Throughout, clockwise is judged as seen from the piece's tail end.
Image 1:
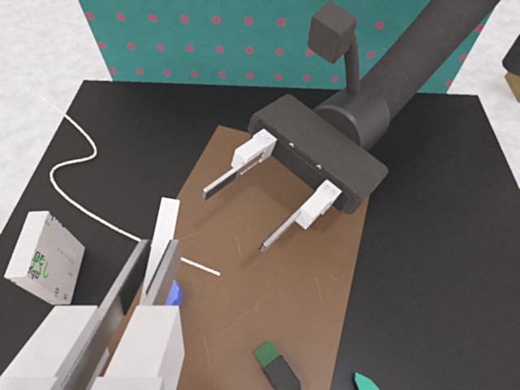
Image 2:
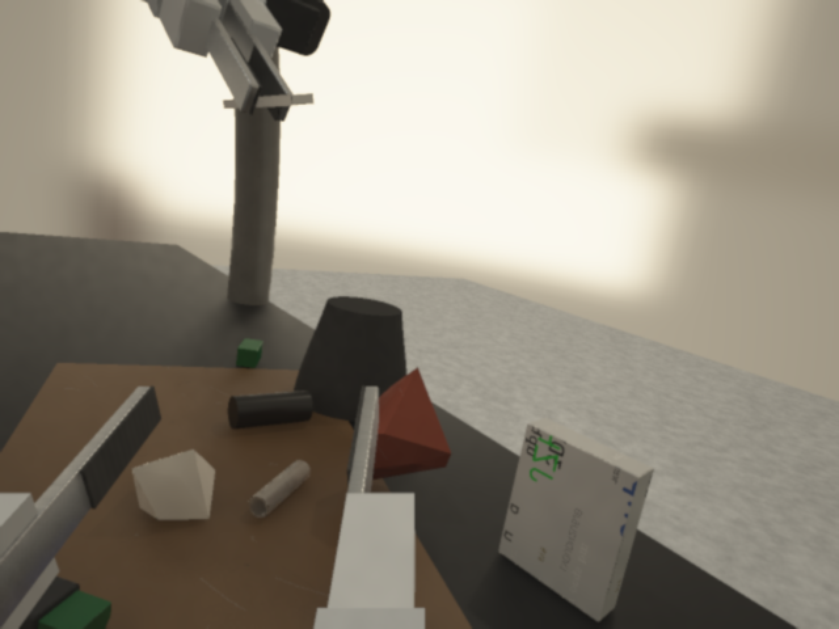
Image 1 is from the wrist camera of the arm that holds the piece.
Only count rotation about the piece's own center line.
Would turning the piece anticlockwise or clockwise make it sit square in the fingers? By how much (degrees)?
anticlockwise, 17°
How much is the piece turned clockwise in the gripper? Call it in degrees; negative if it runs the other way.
+17
